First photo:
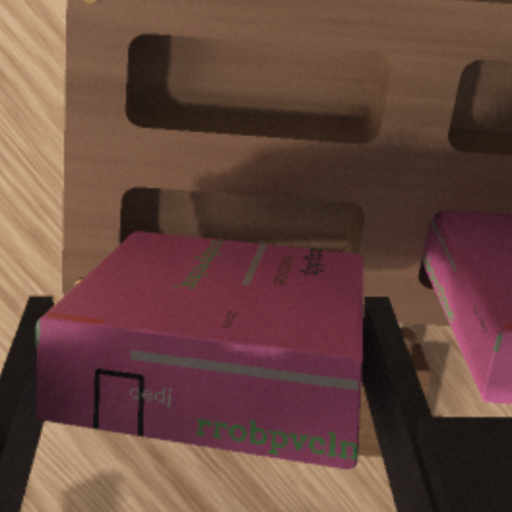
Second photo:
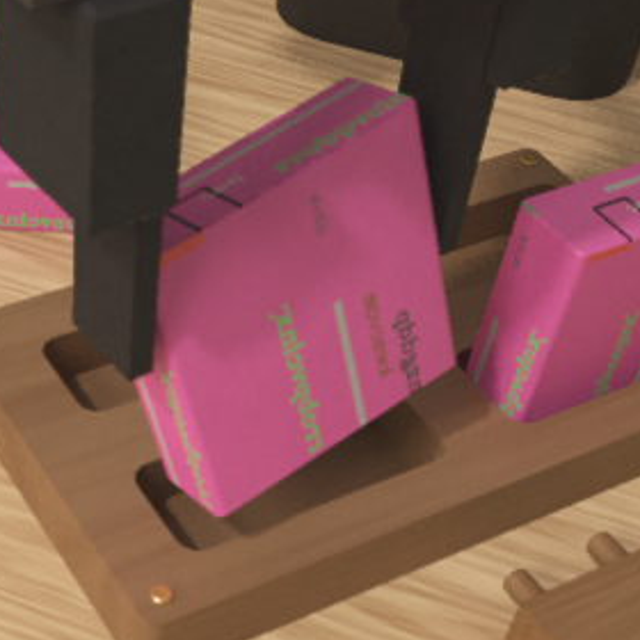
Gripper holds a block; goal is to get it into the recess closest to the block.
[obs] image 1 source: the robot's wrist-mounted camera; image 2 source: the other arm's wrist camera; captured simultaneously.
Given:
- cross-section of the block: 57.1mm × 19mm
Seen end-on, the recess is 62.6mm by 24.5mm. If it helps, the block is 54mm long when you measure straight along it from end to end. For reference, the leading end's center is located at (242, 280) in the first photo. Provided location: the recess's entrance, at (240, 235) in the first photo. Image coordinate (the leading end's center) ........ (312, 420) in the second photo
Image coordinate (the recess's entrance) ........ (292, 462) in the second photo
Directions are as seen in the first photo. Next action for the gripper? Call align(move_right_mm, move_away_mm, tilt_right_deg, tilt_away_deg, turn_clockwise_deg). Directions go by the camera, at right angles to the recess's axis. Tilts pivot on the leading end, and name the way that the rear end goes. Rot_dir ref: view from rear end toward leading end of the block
align(0.3, -2.9, 11, 18, 5)
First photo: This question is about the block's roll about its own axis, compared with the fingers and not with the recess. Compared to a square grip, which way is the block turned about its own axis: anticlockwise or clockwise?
clockwise
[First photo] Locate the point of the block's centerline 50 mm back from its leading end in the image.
(195, 379)
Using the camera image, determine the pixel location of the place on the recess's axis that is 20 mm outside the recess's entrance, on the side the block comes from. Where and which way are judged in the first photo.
(243, 285)
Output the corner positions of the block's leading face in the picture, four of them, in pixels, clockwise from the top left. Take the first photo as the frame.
(130, 230), (364, 253), (360, 333), (128, 304)
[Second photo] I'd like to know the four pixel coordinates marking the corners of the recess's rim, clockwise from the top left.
(126, 470), (384, 378), (454, 453), (187, 557)
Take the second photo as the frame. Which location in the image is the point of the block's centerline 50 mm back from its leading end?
(254, 188)
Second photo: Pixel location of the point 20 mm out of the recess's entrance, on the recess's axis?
(308, 389)
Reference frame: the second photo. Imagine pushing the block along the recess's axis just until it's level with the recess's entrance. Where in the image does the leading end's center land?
(300, 471)
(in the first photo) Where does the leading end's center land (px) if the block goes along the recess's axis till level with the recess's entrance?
(240, 245)
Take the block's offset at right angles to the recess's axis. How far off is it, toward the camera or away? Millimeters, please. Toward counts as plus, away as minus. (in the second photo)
+2 mm
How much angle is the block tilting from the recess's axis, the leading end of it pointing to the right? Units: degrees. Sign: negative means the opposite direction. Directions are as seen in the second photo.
21
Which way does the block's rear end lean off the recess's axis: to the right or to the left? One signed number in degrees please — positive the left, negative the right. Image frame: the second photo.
21
